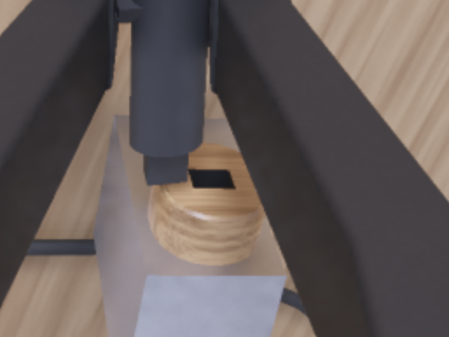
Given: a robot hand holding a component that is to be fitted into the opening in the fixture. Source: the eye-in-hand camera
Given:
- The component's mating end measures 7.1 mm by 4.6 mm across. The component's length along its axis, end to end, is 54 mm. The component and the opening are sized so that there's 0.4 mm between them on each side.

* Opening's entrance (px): (211, 178)

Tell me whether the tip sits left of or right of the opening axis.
Left

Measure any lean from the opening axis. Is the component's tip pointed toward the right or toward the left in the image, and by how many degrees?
Toward the right, 7.7°
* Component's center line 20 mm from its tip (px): (168, 78)
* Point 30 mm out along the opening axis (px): (243, 35)
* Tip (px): (164, 176)

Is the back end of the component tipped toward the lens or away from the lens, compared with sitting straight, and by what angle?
Toward the lens, 2.1°

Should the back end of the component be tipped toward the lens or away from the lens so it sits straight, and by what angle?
Away from the lens, 2.1°
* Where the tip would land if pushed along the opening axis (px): (162, 189)
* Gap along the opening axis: 3 mm

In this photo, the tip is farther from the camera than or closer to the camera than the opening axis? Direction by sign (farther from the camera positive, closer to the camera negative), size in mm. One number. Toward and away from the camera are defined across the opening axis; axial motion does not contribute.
-6

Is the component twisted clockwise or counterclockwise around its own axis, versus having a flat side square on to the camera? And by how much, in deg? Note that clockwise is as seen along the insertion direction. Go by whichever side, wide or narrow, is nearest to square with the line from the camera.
11.3 degrees counterclockwise
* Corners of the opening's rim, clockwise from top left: (187, 168), (229, 169), (236, 189), (193, 188)
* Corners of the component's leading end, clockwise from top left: (142, 169), (182, 165), (187, 182), (146, 186)
